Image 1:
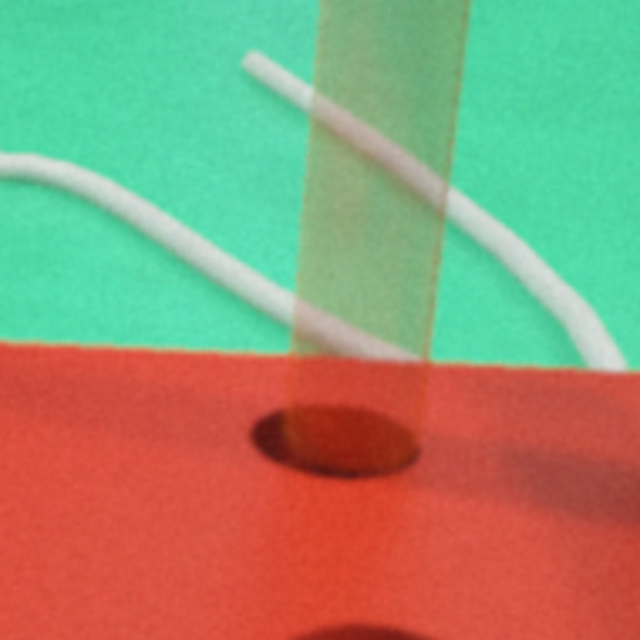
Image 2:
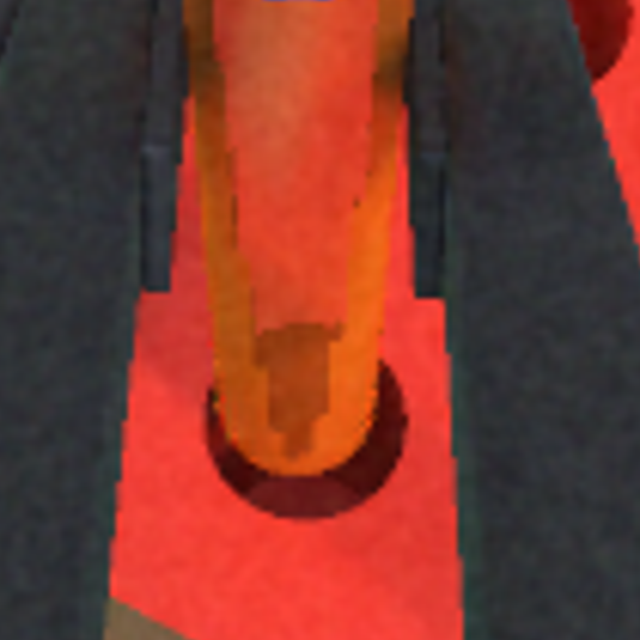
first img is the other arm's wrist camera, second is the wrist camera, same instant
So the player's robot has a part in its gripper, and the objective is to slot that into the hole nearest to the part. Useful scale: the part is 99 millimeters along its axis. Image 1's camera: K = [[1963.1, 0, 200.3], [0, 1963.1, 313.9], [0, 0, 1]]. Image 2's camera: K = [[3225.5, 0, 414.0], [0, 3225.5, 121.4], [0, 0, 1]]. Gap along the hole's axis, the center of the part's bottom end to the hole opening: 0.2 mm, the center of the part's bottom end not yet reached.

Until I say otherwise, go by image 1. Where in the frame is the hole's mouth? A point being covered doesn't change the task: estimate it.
(335, 440)
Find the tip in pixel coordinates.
(350, 444)
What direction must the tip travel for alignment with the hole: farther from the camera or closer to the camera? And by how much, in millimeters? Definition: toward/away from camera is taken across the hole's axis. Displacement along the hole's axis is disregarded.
0.8 mm farther
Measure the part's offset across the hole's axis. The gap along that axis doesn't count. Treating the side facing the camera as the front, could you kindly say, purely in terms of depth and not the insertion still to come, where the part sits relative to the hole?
In front of it
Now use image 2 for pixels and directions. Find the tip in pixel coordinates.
(296, 401)
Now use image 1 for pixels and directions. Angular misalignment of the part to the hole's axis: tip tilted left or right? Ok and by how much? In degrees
0°
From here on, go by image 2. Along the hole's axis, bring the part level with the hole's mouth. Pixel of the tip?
(296, 402)
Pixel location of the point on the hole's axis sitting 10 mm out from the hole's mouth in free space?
(306, 382)
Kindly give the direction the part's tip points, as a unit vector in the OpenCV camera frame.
[-0.03, 0.35, 0.94]
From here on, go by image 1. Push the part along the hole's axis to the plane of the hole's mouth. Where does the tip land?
(350, 446)
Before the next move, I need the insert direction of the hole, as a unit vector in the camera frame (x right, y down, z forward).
[-0.06, 0.92, 0.39]
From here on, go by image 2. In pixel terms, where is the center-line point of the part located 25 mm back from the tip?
(296, 297)
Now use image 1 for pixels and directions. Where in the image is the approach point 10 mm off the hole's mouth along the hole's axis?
(345, 332)
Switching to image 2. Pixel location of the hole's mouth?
(305, 420)
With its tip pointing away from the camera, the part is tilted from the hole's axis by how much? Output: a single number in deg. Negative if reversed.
0
